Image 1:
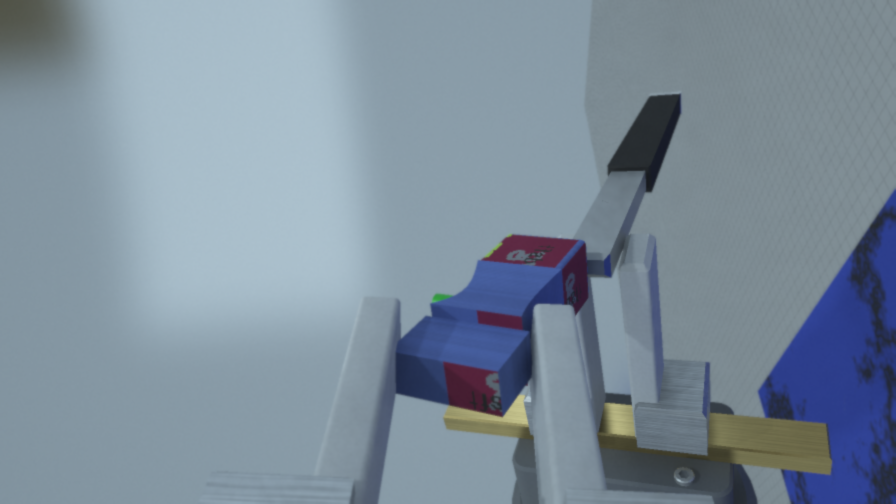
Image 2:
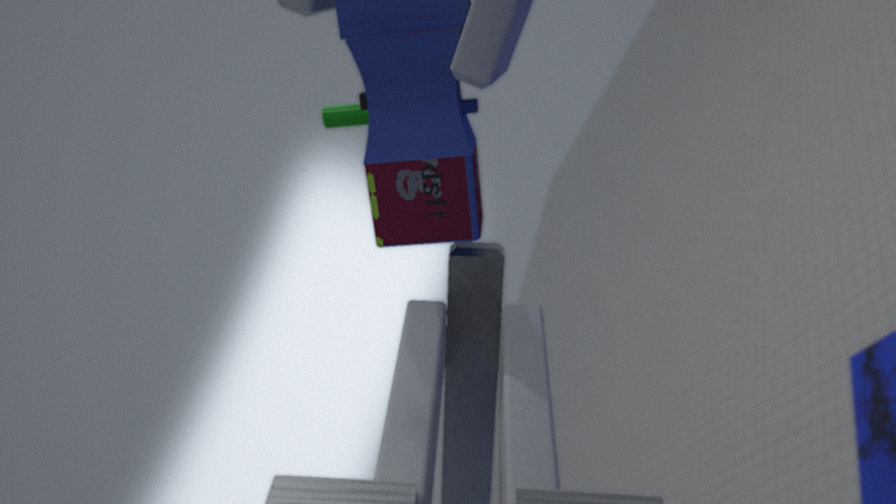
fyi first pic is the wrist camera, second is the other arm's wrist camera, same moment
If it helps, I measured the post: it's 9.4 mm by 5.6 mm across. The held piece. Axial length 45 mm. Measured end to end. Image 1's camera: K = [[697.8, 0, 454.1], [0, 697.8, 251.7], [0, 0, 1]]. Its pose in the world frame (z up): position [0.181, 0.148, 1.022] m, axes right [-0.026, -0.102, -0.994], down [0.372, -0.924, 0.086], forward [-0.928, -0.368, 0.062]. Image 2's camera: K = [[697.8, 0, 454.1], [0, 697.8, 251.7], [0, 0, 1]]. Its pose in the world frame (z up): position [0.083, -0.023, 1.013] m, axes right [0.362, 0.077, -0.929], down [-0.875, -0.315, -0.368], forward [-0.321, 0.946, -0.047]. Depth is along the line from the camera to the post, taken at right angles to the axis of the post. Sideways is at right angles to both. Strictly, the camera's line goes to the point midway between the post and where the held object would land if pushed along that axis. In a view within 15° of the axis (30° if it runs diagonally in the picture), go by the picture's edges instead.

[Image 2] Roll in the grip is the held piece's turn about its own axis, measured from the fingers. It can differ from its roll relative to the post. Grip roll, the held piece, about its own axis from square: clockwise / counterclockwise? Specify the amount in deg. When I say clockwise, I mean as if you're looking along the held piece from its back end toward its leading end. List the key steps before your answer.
Across its leading end, its midline runs from [382, 235] to [482, 228]
Square in the fingers, that would run from [384, 233] to [481, 230]
So it's rolled about 9° counterclockwise
Final answer: 9° counterclockwise

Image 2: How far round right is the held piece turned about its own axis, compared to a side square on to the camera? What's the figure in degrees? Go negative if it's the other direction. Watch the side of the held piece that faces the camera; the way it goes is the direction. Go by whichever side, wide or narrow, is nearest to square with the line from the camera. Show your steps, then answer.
Across its leading end, its midline runs from [382, 235] to [482, 228]
Square to the camera, that would run from [381, 237] to [482, 226]
So it's rolled about 8° left
Final answer: -8

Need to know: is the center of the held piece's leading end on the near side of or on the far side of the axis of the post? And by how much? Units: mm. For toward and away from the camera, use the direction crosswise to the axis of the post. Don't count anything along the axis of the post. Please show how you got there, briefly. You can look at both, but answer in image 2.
Image 2: leading end at [431, 232], post at [477, 244]
Image 1: leading end at [547, 266], post at [586, 267]
Let g be the gap along the axis, d the offset away from image 2's camera, and s the offset to the right in image 2
s ≈ -7.8 mm
In image 2 it looks 1.9 mm out along the axis: 0.95 g + 0.31 d + 0.01 s = 1.9
In image 1 it looks 3.2 mm out along the axis: 0.45 g - 0.79 d - 0.43 s = 3.2
Solving: g = 1.7 mm, d = 1.2 mm
Final answer: 1.2 mm to the far side

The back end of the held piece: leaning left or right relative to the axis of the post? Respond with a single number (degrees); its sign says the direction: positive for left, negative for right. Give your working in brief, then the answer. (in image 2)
Leading end at [431, 232]
30 mm back along its center line: [410, 49]
If it were straight, that would be at [436, 48]
The difference has a component of 25.3 px left
At about 6.4 px/mm, that's 25.3 / 6.4 = 4.0 mm
Its back end leans asin(4.0 / 30) = 8° that way, so its leading end points right
Final answer: 8

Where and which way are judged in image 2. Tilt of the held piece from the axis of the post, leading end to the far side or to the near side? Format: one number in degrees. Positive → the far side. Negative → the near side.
1
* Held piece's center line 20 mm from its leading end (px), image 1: [508, 310]
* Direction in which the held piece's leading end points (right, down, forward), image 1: [0.47, -0.39, 0.79]
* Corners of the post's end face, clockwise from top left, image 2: [456, 241], [497, 242], [498, 248], [455, 247]
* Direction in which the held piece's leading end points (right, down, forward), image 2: [0.10, 0.94, 0.33]
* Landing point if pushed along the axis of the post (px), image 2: [431, 241]
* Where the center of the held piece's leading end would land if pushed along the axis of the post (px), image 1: [549, 262]
